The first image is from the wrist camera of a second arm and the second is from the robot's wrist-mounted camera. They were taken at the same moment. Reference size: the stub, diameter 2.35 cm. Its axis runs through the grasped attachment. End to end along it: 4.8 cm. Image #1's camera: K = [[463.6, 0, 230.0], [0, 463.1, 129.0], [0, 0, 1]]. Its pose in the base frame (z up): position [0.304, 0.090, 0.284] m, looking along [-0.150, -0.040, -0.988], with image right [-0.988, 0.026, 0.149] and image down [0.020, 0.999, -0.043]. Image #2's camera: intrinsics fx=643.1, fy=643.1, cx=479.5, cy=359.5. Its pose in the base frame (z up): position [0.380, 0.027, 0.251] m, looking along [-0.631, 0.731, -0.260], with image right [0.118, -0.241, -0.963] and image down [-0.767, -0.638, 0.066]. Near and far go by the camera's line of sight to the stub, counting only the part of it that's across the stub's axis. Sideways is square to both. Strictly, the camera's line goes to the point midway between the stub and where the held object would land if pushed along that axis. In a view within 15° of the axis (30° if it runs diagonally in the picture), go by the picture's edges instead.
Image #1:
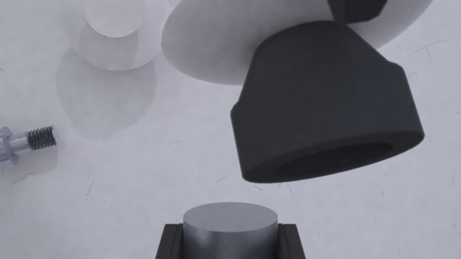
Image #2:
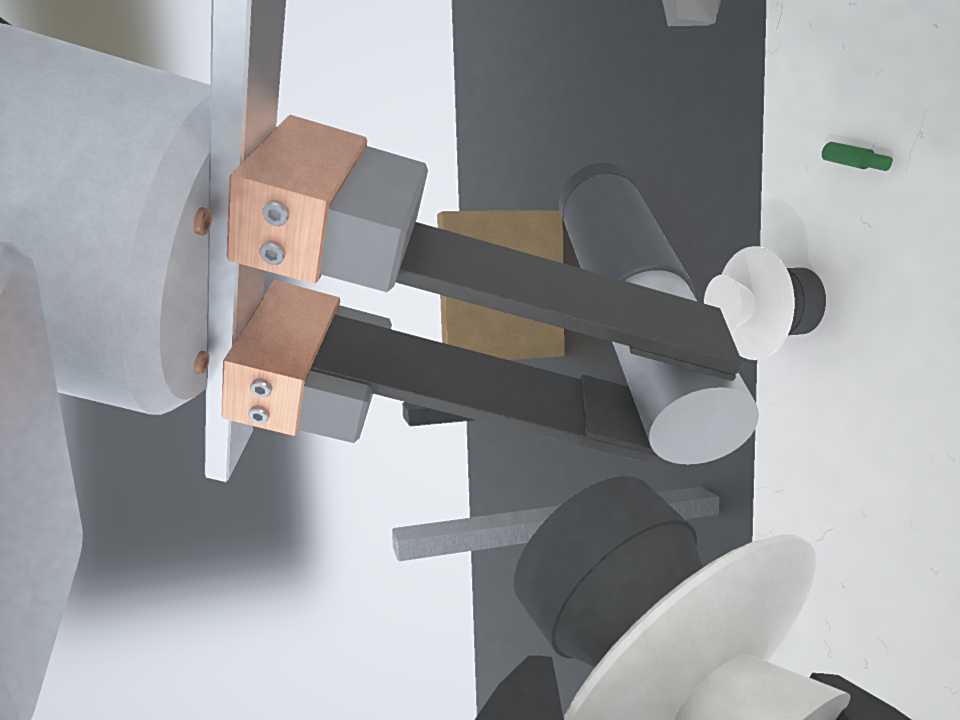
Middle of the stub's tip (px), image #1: [230, 215]
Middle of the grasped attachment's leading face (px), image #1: [331, 161]
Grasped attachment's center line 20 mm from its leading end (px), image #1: [307, 67]
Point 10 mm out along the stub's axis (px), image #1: [230, 176]
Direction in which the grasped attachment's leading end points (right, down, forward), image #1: [0.18, 0.94, -0.28]
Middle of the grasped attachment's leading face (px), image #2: [585, 543]
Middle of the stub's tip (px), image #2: [703, 428]
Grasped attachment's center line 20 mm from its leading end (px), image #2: [653, 621]
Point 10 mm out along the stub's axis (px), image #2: [720, 463]
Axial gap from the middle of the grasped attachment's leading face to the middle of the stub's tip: 19 mm
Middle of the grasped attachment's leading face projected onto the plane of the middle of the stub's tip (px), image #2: [569, 472]
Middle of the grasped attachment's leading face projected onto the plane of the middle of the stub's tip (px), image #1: [328, 253]
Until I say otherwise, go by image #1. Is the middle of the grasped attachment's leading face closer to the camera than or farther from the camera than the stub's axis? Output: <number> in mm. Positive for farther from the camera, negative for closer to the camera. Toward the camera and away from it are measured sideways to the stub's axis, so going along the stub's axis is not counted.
-22
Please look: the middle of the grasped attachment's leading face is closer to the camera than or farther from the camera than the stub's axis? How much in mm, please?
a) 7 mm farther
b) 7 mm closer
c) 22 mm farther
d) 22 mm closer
d
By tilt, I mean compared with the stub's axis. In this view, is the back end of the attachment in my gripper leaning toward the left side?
Yes
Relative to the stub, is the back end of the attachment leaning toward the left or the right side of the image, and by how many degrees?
Toward the left side, 13 degrees
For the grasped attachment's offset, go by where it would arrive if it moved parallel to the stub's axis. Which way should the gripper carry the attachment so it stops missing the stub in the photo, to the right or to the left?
It should carry it to the left.
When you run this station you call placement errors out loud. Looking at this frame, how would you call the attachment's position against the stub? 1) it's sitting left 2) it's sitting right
2
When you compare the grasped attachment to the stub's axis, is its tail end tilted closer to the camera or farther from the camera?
Farther
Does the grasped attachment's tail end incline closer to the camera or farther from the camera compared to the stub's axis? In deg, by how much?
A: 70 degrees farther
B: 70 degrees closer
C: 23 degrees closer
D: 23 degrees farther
D
